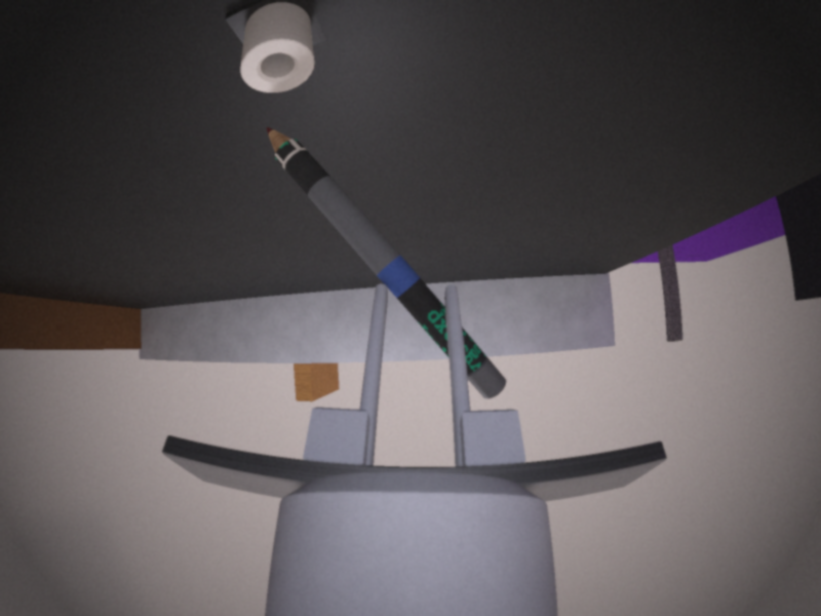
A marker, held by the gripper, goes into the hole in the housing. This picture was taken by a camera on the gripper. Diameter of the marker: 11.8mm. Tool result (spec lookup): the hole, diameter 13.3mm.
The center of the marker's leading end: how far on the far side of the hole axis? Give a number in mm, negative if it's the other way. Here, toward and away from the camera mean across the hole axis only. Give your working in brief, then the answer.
Leading end at (267, 128), hole at (277, 67)
Gap along the axis ≈ 9.3 mm
Pushed straight in, it lands at (267, 112)
Its miss has a component of 43.8 px away from the camera
Scale that way ≈ 1.65 px/mm
Offset = 43.8 / 1.65 = 26.5 mm
Final answer: 26.5
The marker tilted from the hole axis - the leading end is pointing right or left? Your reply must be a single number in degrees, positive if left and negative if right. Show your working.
Leading end at (267, 128)
50 mm back along its center line: (337, 207)
If it were straight, that would be at (274, 231)
The difference has a component of 65.9 px right
At about 2.63 px/mm, that's 65.9 / 2.63 = 25.1 mm
Its back end leans asin(25.1 / 50) = 30° that way, so its leading end points left
Final answer: 30
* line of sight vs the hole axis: 40°
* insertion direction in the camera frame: [-0.22, -0.97, 0.10]
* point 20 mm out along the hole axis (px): (278, 102)
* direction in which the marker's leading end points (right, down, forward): [-0.65, -0.75, -0.08]
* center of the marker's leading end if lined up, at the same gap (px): (277, 83)
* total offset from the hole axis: 26.9 mm
